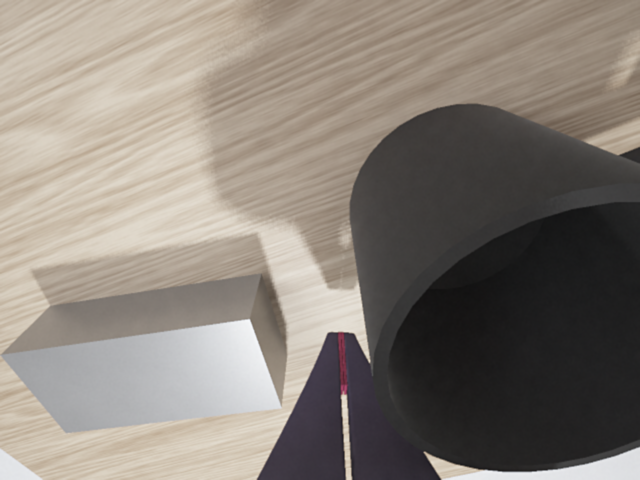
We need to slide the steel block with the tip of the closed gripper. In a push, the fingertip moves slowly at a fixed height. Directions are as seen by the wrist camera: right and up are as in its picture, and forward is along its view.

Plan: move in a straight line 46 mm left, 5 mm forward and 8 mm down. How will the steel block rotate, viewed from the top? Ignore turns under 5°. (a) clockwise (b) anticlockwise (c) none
c

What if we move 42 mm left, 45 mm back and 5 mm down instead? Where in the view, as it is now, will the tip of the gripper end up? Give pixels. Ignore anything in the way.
(222, 384)

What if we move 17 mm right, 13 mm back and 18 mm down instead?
(381, 387)
